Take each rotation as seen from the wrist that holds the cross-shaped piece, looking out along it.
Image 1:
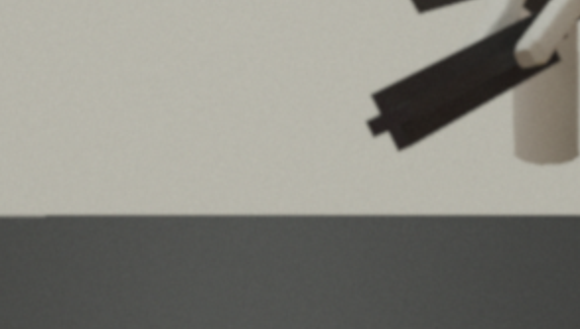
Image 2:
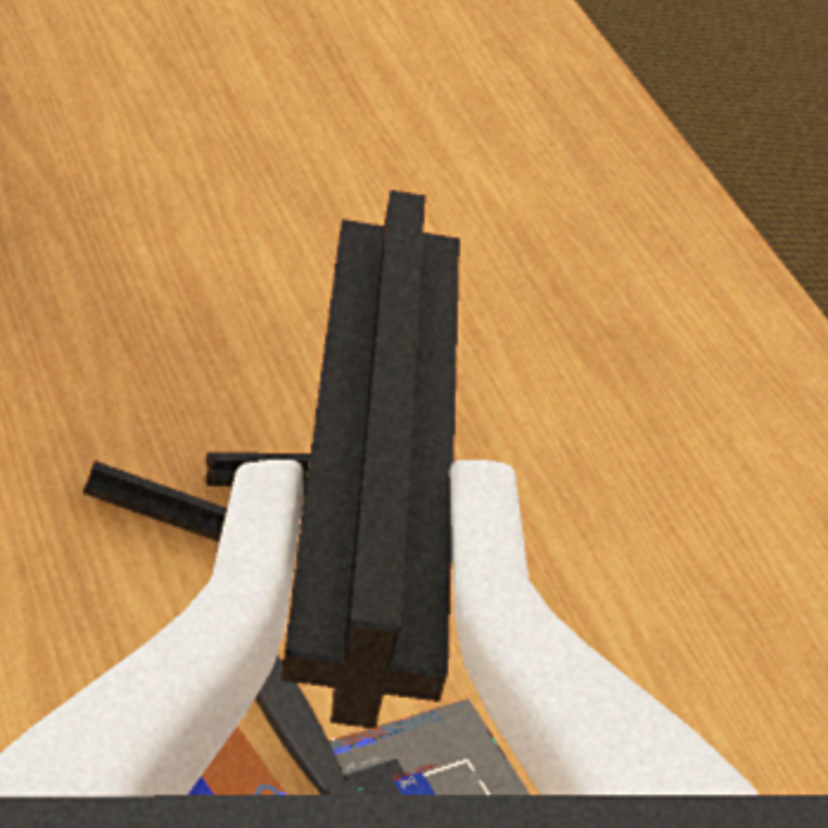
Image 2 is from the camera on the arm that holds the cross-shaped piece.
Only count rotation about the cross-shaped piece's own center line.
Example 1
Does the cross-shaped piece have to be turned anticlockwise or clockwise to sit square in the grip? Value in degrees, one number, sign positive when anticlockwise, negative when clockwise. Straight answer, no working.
10
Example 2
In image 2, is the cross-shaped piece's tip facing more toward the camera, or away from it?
away
